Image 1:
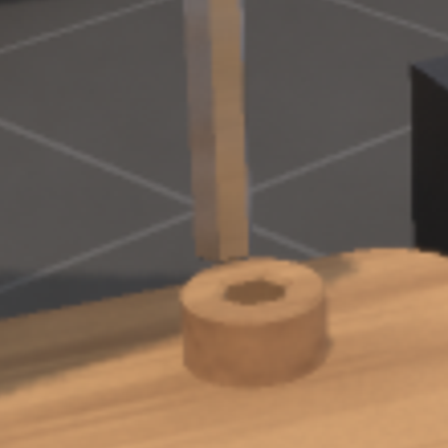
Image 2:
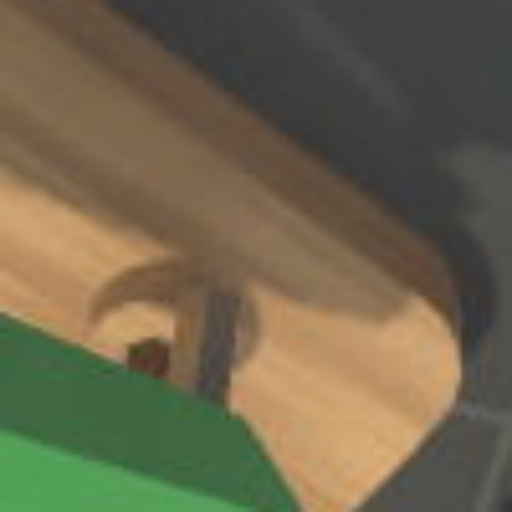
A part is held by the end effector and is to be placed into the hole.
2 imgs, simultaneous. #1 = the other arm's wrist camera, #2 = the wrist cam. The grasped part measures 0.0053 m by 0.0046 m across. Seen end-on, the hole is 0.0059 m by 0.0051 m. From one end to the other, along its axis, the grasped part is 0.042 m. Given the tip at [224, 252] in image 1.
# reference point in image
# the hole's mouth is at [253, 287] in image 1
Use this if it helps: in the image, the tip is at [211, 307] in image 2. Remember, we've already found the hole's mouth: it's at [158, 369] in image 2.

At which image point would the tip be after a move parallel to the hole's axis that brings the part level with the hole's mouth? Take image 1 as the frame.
[224, 254]
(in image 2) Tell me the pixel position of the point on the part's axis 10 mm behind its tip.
[201, 372]
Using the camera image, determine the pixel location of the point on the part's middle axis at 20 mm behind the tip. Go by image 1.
[215, 37]
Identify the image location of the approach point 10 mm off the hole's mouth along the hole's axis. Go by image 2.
[145, 436]
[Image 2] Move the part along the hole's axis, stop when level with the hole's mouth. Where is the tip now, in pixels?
[211, 306]
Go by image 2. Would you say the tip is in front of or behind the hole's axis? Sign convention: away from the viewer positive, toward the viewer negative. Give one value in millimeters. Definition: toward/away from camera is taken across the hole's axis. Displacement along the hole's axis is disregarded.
-6.8
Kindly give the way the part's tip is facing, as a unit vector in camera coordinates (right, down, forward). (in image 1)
[-0.03, 0.95, 0.31]
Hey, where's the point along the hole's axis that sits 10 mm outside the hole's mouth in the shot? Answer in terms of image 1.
[250, 180]
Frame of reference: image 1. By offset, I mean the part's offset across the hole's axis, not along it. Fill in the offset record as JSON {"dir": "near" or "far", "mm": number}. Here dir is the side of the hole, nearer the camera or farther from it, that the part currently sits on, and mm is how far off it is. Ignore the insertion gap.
{"dir": "far", "mm": 7.1}
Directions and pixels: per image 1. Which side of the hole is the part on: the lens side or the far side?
the far side
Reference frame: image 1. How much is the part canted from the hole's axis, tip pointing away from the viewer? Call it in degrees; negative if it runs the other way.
-1
